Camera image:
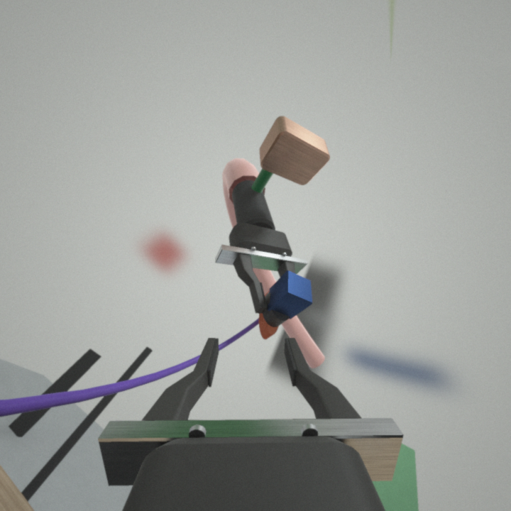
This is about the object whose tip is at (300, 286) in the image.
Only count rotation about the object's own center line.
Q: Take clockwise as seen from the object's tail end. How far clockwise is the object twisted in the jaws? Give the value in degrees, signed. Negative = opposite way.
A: -19
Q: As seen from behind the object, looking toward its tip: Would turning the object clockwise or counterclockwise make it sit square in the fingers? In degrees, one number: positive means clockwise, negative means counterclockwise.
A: +19
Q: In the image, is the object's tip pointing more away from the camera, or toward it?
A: toward
